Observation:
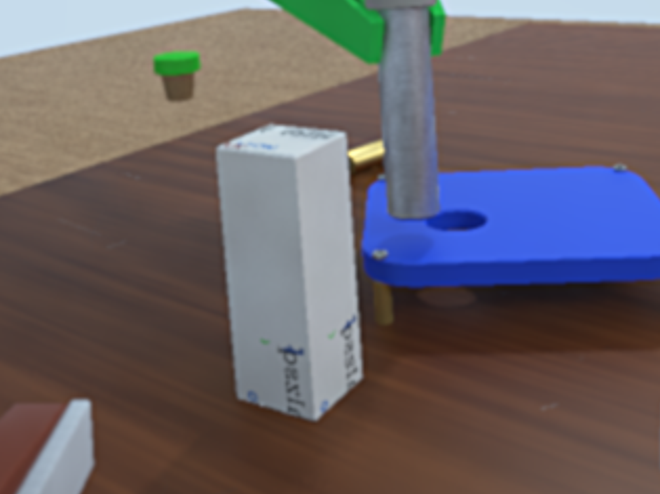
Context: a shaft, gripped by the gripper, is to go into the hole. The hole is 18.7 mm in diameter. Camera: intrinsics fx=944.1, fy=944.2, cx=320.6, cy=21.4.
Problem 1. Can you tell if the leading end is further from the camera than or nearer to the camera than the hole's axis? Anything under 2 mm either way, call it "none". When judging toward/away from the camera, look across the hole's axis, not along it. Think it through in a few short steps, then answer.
Leading end at (413, 214), hole at (455, 219)
Gap along the axis ≈ 6.8 mm
Pushed straight in, it lands at (415, 236)
Its miss has a component of 15.0 px nearer to the camera
Scale that way ≈ 1.18 px/mm
Offset = 15.0 / 1.18 = 12.7 mm
Answer: nearer
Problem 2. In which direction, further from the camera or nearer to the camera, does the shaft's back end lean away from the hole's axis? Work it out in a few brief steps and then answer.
If it were straight, the shaft would be seen about 70° from end-on
It's seen about 74° from end-on
Its back end leans 74 - 70 = 4° further from the camera, so its leading end points nearer to the camera
Answer: further
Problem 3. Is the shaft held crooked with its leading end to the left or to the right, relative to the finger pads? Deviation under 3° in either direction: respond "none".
none
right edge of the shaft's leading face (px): (436, 213)
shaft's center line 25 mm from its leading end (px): (408, 132)
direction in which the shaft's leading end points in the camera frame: [0.07, 0.99, 0.08]
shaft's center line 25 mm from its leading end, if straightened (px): (409, 133)
